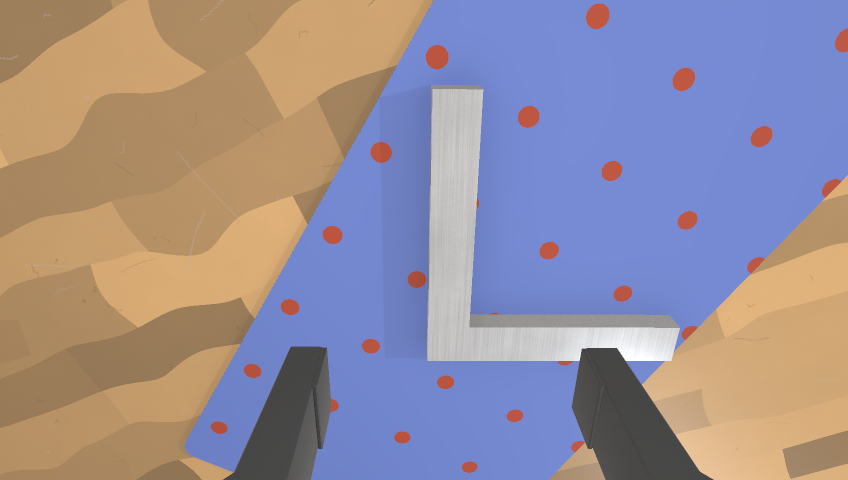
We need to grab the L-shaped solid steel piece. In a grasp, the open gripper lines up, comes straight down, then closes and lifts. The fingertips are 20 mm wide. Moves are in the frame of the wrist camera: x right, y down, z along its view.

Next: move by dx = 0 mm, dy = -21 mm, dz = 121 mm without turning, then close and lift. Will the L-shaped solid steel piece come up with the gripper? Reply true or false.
true

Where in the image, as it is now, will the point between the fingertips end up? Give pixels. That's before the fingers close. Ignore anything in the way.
[440, 272]

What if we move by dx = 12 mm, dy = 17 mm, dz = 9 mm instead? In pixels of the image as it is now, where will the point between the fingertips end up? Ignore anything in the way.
[494, 427]

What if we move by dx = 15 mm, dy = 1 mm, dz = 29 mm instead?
[493, 358]

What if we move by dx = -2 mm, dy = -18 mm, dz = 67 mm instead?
[437, 288]

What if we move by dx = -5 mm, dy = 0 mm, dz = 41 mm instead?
[431, 346]

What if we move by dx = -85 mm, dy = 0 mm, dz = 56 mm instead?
[221, 338]

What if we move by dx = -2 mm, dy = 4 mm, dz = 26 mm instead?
[441, 369]

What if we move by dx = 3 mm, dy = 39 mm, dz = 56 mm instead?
[451, 439]
